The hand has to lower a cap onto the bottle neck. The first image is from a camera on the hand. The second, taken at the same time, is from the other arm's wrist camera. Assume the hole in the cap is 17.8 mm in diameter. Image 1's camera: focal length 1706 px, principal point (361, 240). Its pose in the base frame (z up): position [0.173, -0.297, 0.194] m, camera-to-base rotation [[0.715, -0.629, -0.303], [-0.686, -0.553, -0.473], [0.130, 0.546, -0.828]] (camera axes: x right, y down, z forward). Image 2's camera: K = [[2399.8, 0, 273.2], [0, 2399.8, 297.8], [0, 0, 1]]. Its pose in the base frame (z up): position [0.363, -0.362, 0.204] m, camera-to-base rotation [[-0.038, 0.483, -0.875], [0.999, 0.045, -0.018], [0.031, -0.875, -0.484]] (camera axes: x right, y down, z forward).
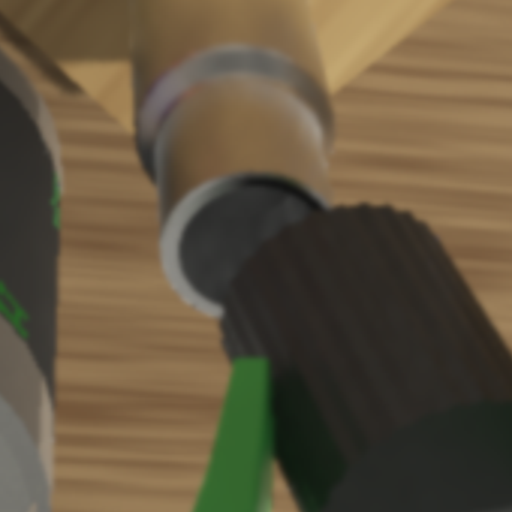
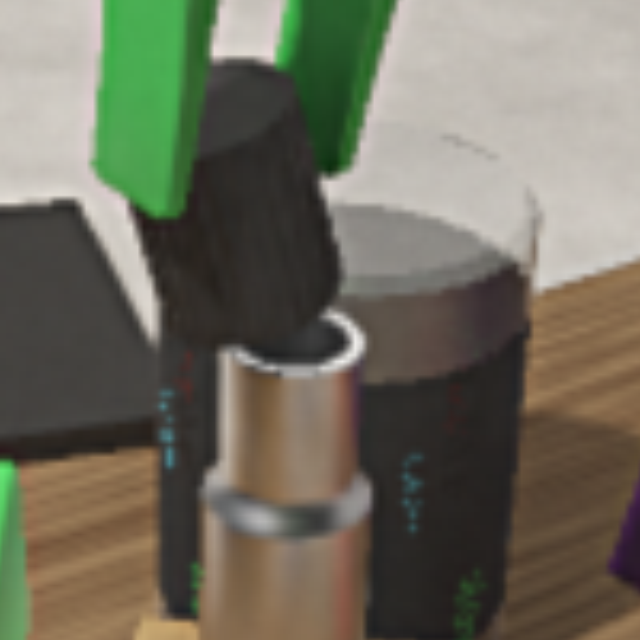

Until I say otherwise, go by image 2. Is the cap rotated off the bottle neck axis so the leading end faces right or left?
right
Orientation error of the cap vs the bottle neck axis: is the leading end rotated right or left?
right
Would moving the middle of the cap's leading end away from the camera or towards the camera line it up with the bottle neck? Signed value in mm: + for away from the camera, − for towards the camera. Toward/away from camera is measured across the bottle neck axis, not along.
4.5
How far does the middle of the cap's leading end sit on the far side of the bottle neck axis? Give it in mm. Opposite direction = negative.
-4.5
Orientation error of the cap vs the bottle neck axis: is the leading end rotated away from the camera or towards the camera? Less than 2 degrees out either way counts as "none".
away
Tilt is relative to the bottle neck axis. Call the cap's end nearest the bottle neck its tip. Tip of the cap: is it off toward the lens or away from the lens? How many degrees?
Away from the lens, 5°
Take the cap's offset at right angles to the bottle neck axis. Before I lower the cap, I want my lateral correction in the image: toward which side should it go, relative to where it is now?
The right.
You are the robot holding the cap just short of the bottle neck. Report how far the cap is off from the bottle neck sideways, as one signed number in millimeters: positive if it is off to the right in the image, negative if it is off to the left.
-4.9 mm
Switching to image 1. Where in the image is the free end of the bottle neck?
(252, 250)
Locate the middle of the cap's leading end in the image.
(333, 299)
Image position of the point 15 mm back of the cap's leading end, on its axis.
(396, 413)
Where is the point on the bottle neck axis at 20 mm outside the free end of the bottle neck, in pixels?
(270, 383)
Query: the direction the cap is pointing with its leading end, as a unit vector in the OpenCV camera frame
[-0.36, -0.61, 0.71]
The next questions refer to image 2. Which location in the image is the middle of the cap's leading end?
(253, 294)
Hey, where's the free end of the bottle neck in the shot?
(293, 338)
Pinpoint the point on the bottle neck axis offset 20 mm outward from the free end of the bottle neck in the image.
(299, 186)
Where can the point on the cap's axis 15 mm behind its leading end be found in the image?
(222, 184)
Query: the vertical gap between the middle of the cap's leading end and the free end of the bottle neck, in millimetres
8.2
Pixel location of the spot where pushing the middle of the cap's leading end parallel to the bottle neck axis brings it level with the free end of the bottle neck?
(251, 356)
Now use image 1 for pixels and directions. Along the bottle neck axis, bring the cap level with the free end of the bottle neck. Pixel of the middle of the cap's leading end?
(323, 248)
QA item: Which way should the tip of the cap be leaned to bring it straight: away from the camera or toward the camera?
The tip should be leaned 9° away from the camera.
